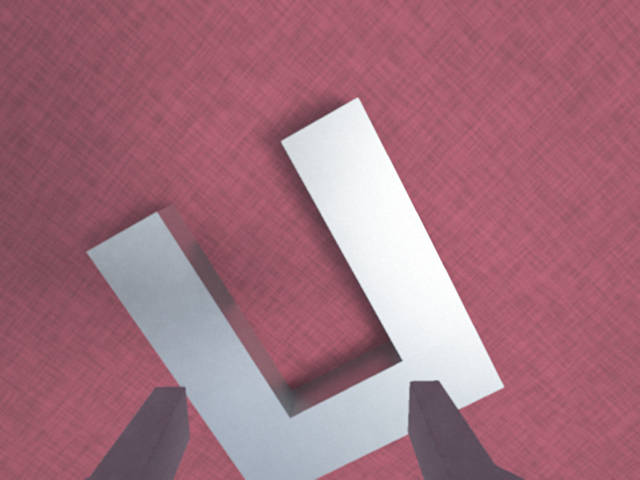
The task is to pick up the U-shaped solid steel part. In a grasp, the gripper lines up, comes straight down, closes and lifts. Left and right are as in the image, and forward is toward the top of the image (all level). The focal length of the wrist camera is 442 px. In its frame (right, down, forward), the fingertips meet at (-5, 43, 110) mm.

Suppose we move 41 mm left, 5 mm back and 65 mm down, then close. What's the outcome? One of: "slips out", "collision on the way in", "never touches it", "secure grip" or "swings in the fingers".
slips out
